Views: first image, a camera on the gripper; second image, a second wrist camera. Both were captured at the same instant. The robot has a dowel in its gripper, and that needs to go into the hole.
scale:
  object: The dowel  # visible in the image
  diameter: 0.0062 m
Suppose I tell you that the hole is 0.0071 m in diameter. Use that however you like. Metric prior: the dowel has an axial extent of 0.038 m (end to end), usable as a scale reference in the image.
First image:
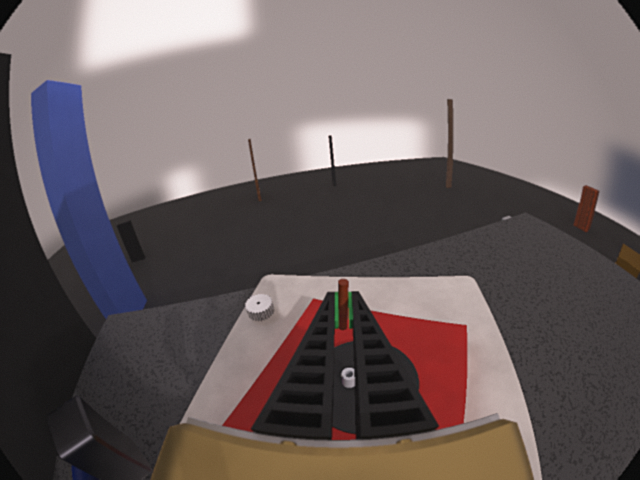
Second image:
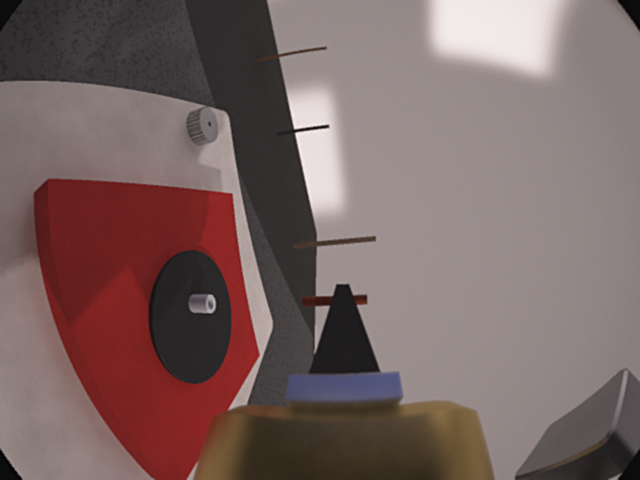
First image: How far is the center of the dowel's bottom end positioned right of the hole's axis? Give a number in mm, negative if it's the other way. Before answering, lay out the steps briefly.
Tip at (342, 326), hole at (349, 373)
Gap along the axis ≈ 67.3 mm
Pushed straight in, it lands at (345, 376)
Its miss has a component of 3.8 px left
Scale that way ≈ 1.16 px/mm
Offset = 3.8 / 1.16 = 3.3 mm
Answer: -3.3
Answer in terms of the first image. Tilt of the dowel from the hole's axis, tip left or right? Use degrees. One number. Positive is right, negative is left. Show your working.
Tip at (342, 326)
30 mm back along its center line: (343, 293)
If it were straight, that would be at (340, 293)
The difference has a component of 2.5 px right
At about 1.73 px/mm, that's 2.5 / 1.73 = 1.4 mm
Its rear end leans asin(1.4 / 30) = 3° that way, so its tip points left
Answer: -3
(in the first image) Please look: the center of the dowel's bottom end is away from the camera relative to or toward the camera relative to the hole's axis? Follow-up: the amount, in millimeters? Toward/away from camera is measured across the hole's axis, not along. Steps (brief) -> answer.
The first image: tip at (342, 326), hole at (349, 373)
The second image: tip at (303, 301), hole at (211, 303)
Let g be the gap along the axis, d the offset away from the first image's camera, and s the offset to the right in the first image
s ≈ -3.3 mm
In the first image it looks 31.4 mm out along the axis: 0.5 g + 0.87 d + 0.01 s = 31.4
In the second image it looks 54.1 mm out along the axis: 0.84 g + 0.4 d + 0.38 s = 54.1
Solving: g = 67.0 mm, d = -2.4 mm
Answer: Toward, 2.4 mm
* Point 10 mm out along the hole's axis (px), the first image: (348, 367)
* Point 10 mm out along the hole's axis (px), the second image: (222, 304)
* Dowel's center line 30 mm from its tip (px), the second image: (353, 300)
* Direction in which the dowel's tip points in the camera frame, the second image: [-0.99, 0.05, 0.09]
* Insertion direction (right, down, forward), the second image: [-0.99, 0.09, 0.11]
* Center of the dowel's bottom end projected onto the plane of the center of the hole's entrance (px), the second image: (208, 302)
